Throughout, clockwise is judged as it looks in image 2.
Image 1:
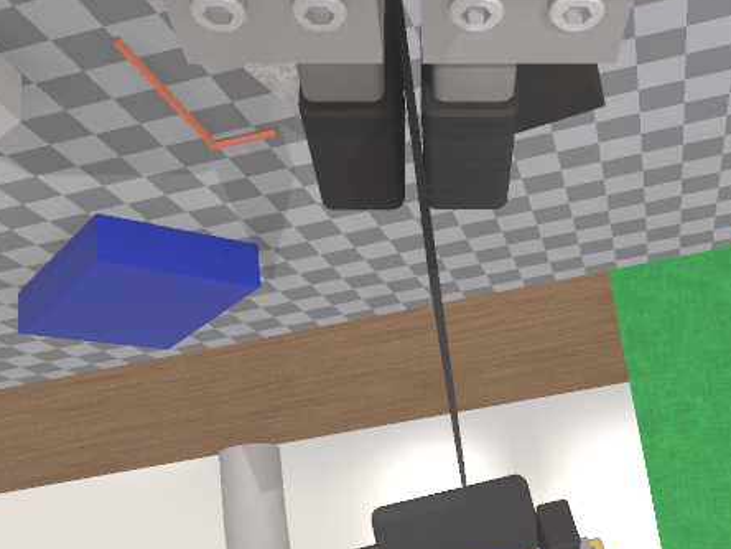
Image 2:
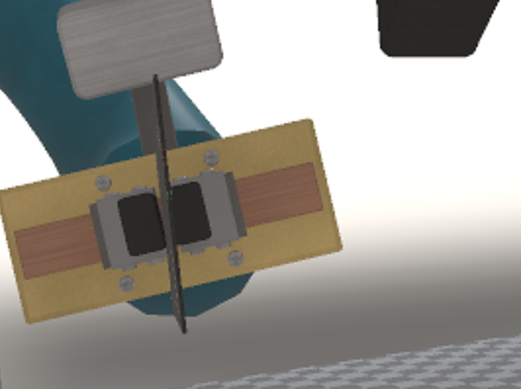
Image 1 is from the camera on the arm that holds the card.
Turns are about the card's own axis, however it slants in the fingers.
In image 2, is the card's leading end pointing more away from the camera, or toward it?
toward
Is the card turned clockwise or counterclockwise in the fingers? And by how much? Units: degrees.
clockwise, 6.7°
